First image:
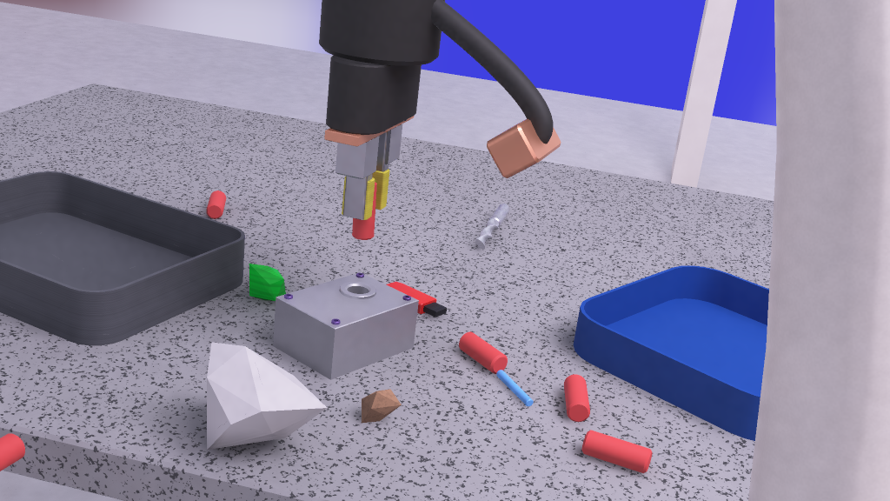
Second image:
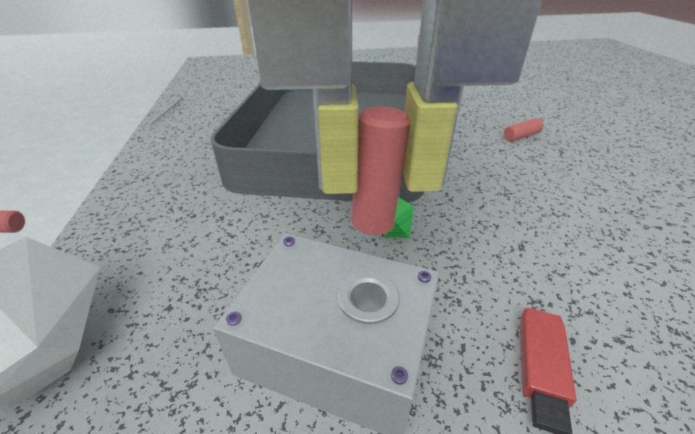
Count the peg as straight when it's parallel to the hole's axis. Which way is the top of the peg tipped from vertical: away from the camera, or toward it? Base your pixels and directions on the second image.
away
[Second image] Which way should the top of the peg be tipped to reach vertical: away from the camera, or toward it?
toward
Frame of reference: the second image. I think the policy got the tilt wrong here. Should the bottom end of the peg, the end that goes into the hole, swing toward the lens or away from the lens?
away
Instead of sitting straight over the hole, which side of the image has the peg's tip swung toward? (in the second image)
Left
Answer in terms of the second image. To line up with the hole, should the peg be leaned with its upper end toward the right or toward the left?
Its upper end should be leaned toward the left.
